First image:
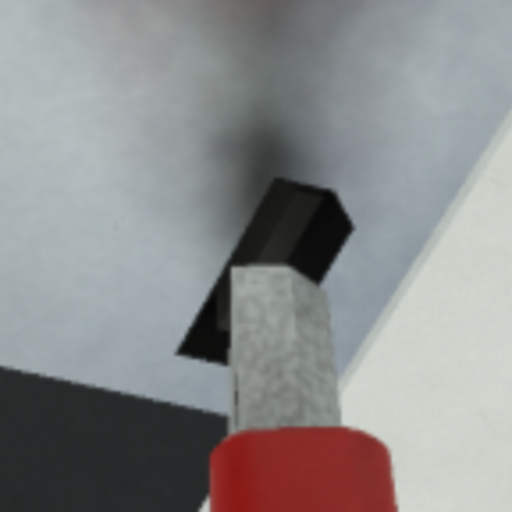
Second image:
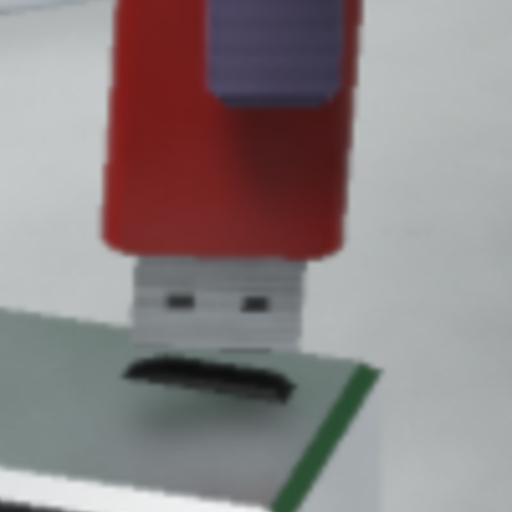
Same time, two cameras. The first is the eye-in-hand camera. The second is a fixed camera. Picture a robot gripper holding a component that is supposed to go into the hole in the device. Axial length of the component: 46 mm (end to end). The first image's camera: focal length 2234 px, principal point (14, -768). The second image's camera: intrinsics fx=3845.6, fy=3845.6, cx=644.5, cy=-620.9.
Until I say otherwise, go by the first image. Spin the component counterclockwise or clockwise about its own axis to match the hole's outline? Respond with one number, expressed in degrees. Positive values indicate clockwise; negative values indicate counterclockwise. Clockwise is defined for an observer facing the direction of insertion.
+20

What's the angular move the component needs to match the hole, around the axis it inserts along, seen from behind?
20 degrees clockwise

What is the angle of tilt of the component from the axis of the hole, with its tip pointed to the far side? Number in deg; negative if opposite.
-3

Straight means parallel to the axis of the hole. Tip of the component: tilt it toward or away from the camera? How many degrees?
Away, 3°
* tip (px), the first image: (276, 348)
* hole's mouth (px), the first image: (270, 279)
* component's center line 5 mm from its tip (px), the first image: (286, 452)
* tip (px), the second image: (214, 337)
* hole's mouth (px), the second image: (212, 376)
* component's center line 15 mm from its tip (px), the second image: (226, 171)
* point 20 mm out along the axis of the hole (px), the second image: (214, 156)
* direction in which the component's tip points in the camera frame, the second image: [-0.09, 0.97, 0.22]
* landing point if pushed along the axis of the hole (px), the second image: (214, 376)
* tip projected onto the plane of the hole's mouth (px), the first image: (271, 281)
